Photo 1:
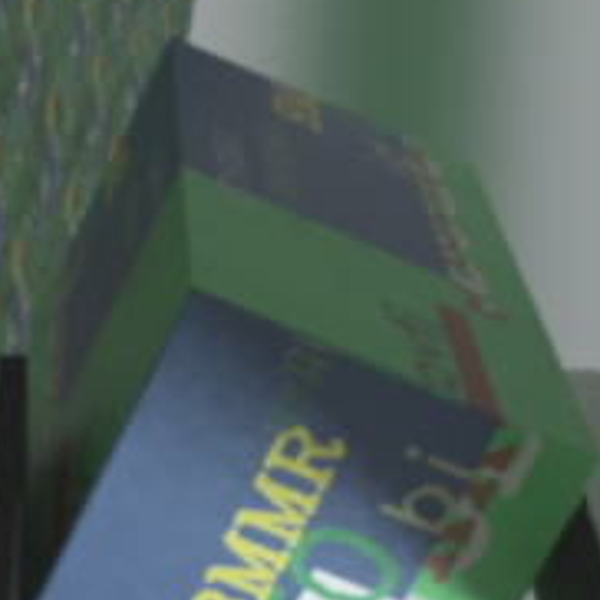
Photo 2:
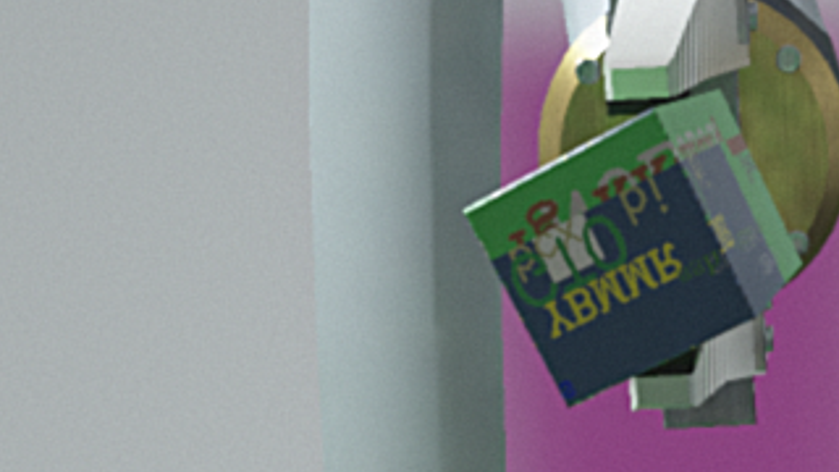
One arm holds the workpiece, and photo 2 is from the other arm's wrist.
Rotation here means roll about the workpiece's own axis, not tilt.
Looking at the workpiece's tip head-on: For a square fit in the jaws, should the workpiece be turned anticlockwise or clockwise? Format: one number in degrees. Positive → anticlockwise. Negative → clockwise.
-24
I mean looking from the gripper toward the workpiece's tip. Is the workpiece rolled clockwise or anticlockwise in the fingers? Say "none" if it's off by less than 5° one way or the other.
Clockwise
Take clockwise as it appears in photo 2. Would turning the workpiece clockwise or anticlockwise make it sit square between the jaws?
Clockwise
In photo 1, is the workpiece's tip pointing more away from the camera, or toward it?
Away
